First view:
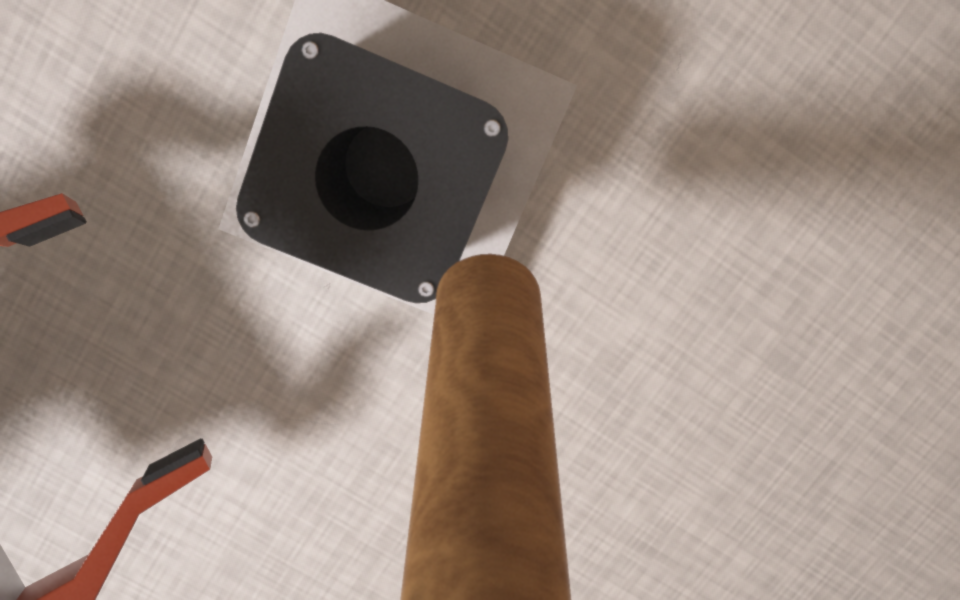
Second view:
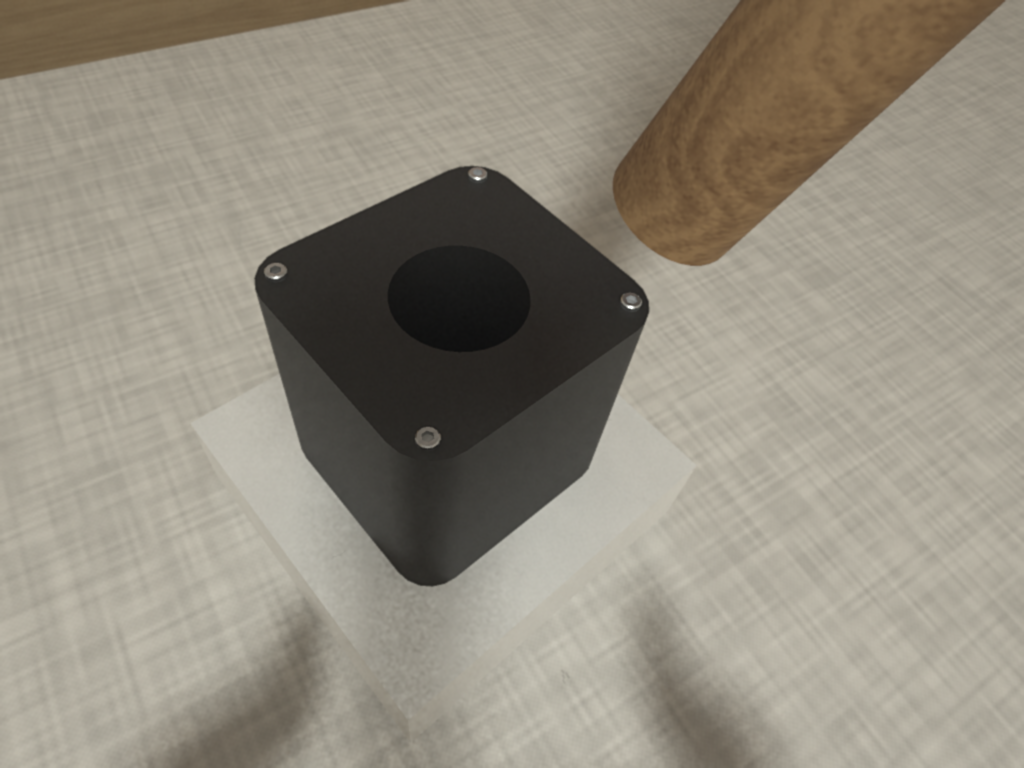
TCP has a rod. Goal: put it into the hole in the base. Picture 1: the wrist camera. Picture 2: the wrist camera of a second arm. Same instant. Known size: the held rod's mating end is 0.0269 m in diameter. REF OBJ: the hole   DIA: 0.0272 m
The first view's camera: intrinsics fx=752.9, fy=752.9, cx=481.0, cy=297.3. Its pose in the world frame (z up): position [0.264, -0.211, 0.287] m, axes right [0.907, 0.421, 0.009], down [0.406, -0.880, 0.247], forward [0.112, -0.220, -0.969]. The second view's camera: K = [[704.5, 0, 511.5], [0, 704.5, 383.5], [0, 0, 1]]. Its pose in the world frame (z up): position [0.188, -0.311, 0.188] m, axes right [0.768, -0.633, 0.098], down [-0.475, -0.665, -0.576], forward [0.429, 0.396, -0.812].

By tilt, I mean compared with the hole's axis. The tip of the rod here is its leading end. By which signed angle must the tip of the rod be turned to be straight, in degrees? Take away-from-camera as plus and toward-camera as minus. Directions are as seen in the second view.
-6°
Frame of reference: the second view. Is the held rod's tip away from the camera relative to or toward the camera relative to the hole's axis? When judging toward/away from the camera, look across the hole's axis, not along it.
away
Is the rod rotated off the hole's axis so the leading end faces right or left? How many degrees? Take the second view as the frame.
left, 17°
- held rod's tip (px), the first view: (488, 299)
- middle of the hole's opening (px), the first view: (366, 179)
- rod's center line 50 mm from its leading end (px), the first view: (487, 434)
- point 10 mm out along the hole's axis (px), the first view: (361, 183)
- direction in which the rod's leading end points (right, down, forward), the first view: [0.01, -0.54, 0.84]
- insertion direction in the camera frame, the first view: [-0.01, -0.25, 0.97]
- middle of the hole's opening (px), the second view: (459, 295)
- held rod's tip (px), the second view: (673, 206)
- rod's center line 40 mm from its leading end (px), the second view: (826, 38)
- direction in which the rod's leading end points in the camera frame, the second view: [-0.37, 0.40, 0.84]
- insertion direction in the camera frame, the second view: [-0.10, 0.58, 0.81]
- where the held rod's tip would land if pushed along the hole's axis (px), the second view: (657, 251)
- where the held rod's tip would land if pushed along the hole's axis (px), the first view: (487, 288)
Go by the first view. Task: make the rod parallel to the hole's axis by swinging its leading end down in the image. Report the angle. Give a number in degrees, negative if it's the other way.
+18
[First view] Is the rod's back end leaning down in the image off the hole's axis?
yes
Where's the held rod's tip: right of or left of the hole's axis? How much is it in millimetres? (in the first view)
right, 32 mm
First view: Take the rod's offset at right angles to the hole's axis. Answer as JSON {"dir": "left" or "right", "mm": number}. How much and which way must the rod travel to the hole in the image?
{"dir": "left", "mm": 32}
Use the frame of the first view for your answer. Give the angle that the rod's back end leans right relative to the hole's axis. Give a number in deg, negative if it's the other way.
-1
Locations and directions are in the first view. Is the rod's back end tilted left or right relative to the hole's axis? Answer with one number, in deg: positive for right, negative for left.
-1
